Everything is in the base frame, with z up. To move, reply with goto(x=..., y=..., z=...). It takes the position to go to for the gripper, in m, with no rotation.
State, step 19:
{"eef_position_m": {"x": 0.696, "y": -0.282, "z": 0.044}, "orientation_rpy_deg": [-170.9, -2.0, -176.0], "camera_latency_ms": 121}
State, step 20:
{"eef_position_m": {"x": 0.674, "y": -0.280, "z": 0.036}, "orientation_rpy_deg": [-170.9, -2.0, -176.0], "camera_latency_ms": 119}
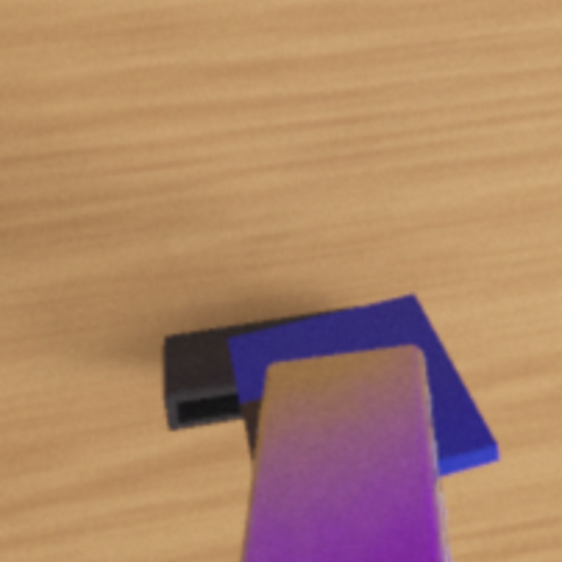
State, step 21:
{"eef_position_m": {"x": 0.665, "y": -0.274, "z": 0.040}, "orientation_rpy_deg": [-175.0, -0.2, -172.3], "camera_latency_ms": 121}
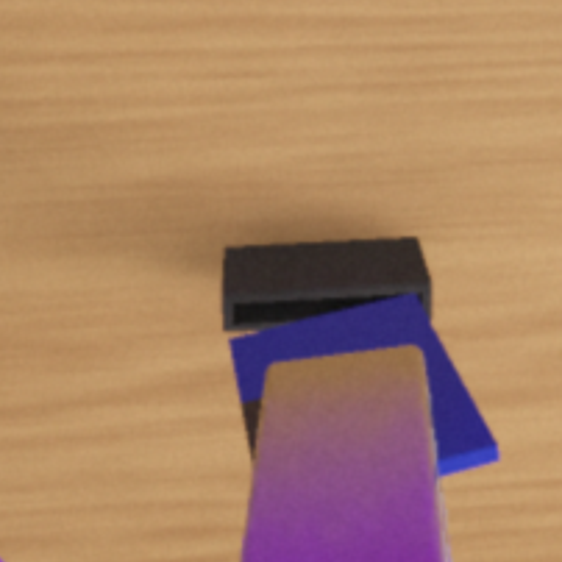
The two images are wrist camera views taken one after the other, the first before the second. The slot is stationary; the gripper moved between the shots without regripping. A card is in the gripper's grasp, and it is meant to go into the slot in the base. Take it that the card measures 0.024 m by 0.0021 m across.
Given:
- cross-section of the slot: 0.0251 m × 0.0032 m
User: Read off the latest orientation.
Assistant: [-175.0, -0.2, -172.3]

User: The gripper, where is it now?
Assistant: {"x": 0.665, "y": -0.274, "z": 0.040}

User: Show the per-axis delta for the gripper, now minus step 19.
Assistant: {"x": -0.031, "y": 0.008, "z": -0.004}
